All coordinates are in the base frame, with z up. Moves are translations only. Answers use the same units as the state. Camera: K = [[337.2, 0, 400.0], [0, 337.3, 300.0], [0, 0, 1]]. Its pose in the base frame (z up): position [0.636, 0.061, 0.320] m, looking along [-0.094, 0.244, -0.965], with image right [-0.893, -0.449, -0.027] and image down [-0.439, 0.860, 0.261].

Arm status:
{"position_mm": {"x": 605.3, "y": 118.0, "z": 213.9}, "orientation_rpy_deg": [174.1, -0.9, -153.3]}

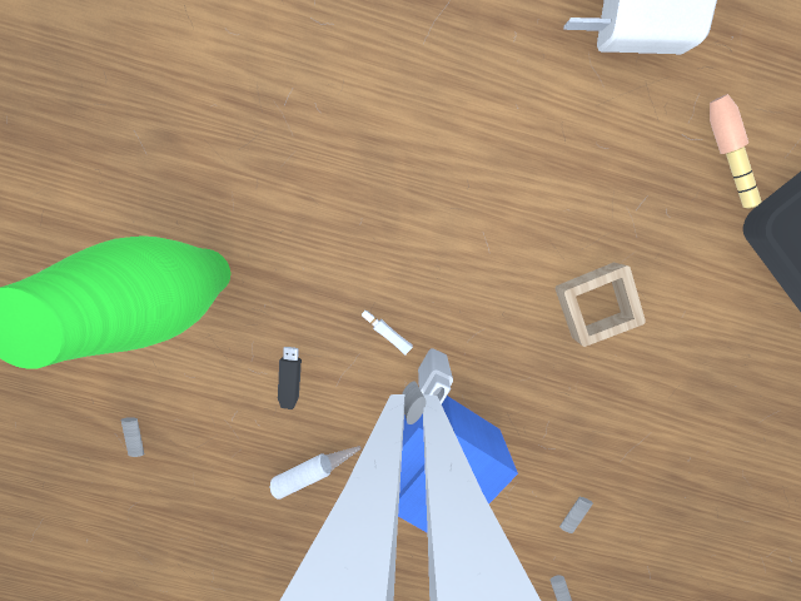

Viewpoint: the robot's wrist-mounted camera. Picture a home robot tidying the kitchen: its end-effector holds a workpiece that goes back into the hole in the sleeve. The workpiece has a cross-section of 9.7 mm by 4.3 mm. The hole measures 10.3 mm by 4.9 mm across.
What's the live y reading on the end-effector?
118.0
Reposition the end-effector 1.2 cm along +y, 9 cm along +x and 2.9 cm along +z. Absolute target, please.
{"x": 695.3, "y": 130.0, "z": 242.9}
